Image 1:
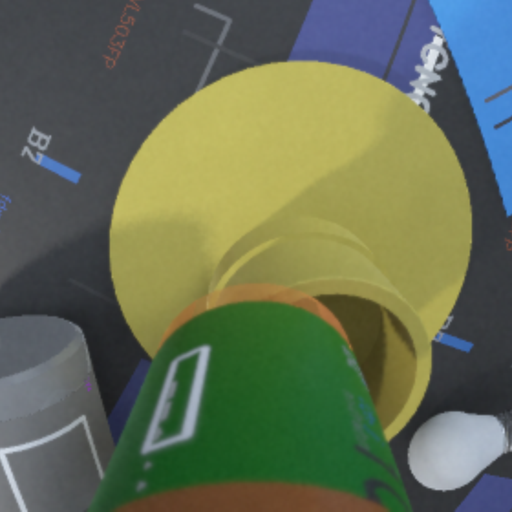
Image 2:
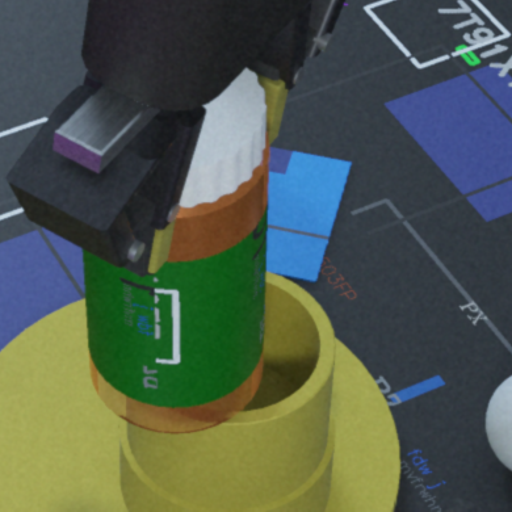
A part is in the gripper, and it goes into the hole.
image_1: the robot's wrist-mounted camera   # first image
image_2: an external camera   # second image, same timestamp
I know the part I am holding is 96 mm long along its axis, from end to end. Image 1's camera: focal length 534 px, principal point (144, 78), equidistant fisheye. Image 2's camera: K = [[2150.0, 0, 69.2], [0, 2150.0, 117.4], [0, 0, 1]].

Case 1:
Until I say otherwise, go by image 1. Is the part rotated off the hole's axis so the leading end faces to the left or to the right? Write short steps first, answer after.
Leading end at (253, 369)
30 mm back along its center line: (251, 443)
If it were straight, that would be at (258, 443)
The difference has a component of 6.3 px to the left
At about 5.64 px/mm, that's 6.3 / 5.64 = 1.1 mm
Its back end leans asin(1.1 / 30) = 2° that way, so its leading end points to the right
Final answer: Right
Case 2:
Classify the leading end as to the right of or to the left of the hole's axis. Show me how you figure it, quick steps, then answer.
Leading end at (253, 369), hole at (322, 384)
Gap along the axis ≈ 0.9 mm
Pushed straight in, it lands at (253, 367)
Its miss has a component of 64.4 px to the left
Scale that way ≈ 4.33 px/mm
Offset = 64.4 / 4.33 = 14.9 mm
Final answer: Left
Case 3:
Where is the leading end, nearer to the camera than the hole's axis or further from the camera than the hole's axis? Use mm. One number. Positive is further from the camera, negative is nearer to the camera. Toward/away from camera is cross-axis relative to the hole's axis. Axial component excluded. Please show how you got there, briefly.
Image 1: leading end at (253, 369), hole at (322, 384)
Image 2: leading end at (176, 368), hole at (230, 341)
Let g be the gap along the axis, d the offset away from image 1's camera, and s the offset to the right in image 1
s ≈ -14.9 mm
In image 1 it looks -8.6 mm out along the axis: 0.52 g + 0.85 d + 0.09 s = -8.6
In image 2 it looks -7.5 mm out along the axis: 0.65 g - 0.27 d + 0.71 s = -7.5
Solving: g = 0.9 mm, d = -9.1 mm
Final answer: -9.1
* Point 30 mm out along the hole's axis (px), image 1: (344, 458)
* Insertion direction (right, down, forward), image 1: [0.15, 0.05, 0.99]
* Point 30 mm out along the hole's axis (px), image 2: (233, 263)
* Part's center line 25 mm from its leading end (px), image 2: (175, 305)
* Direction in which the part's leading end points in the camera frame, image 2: [0.04, 0.70, 0.71]
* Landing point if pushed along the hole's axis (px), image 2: (176, 370)
